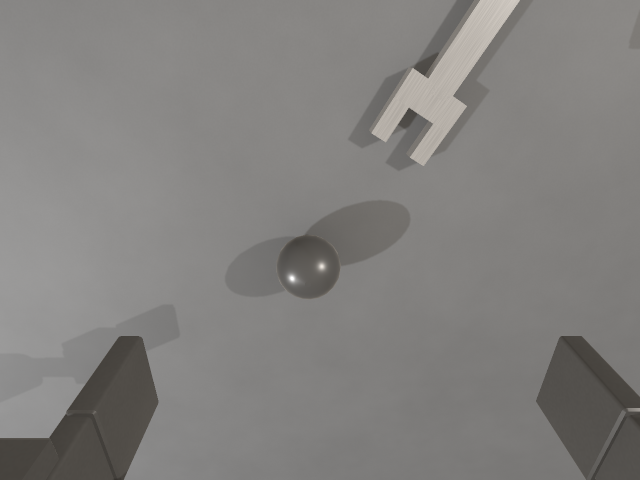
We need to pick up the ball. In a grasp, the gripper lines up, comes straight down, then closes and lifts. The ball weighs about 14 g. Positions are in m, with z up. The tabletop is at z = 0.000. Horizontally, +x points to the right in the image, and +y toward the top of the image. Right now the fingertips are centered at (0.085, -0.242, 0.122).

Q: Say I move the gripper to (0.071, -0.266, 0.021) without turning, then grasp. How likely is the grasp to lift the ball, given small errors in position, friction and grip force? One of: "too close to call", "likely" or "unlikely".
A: too close to call

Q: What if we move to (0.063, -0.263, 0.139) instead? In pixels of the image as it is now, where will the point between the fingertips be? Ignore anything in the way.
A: (265, 478)

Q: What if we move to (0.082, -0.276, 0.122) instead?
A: (335, 449)
